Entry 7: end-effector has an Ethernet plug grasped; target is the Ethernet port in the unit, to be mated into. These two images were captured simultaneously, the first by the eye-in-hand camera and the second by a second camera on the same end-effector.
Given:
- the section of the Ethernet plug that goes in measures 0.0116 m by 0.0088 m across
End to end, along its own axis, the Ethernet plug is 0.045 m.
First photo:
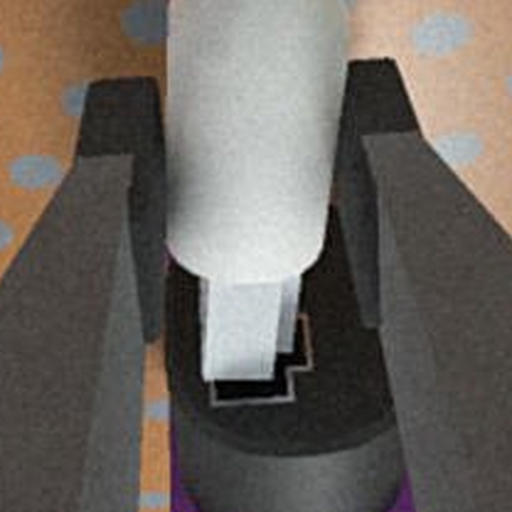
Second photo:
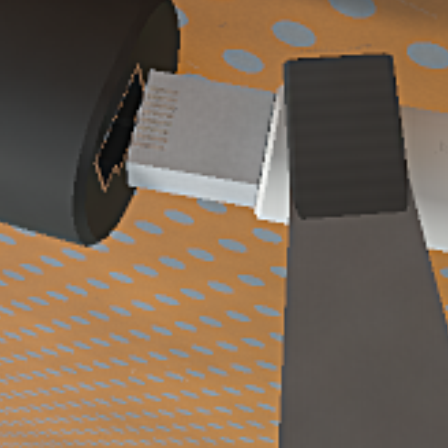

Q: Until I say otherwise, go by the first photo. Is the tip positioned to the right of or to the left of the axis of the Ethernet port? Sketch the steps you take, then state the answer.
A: Tip at [234, 334], Ethernet port at [248, 345]
Gap along the axis ≈ 2.2 mm
Pushed straight in, it lands at [235, 346]
Its miss has a component of 13.3 px left
Scale that way ≈ 9.77 px/mm
Offset = 13.3 / 9.77 = 1.4 mm
So: left

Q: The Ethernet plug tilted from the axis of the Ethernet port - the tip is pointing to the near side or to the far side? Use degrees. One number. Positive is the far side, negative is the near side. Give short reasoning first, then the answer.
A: Tip at [234, 334]
30 mm back along its center line: [252, 101]
If it were straight, that would be at [222, 136]
The difference has a component of 36.6 px to the far side
At about 8.76 px/mm, that's 36.6 / 8.76 = 4.2 mm
Its back end leans asin(4.2 / 30) = 8° that way, so its tip points to the near side
So: -8

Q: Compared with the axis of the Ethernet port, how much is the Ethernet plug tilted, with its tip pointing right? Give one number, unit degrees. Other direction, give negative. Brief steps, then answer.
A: Tip at [234, 334]
30 mm back along its center line: [252, 101]
If it were straight, that would be at [222, 136]
The difference has a component of 32.0 px right
At about 11.9 px/mm, that's 32.0 / 11.9 = 2.7 mm
Its back end leans asin(2.7 / 30) = 5° that way, so its tip points left
So: -5
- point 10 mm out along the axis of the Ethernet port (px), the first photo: [246, 289]
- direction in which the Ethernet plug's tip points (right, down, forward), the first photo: [-0.05, 0.80, 0.60]
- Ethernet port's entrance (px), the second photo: [121, 127]
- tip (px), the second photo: [137, 127]
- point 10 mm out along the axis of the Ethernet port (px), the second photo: [202, 149]
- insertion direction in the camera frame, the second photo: [-0.96, -0.24, 0.11]
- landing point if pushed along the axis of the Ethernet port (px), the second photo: [119, 122]

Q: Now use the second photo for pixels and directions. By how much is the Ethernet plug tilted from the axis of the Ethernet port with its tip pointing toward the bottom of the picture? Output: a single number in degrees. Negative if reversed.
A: 5
